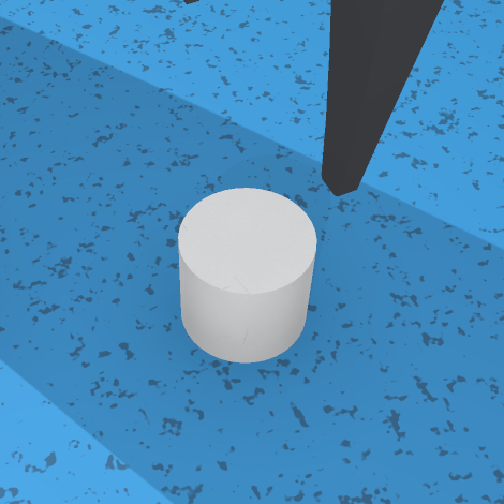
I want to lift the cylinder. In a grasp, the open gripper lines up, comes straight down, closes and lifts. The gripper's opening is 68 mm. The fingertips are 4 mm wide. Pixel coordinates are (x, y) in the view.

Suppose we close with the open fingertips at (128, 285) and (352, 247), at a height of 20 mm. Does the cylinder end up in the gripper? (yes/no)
yes
